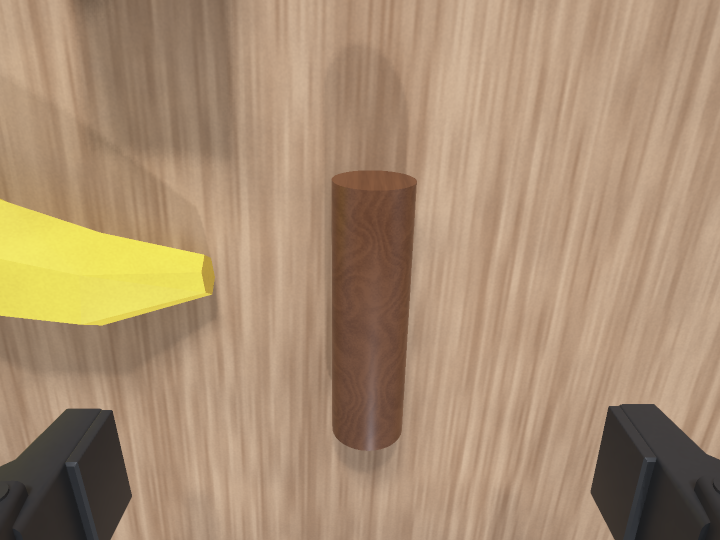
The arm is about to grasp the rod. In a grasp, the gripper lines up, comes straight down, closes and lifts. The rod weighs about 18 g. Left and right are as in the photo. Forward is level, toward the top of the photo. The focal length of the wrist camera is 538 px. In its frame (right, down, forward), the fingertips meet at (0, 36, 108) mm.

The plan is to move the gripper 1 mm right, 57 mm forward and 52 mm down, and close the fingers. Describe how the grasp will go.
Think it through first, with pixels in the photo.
Open fingertips: (173, 125) and (556, 122)
Their height above the table: 12 mm
Way in: clear.
Between the pads: nothing. They close 3 mm to the side of it.
Answer: The fingers miss it, and close on air.
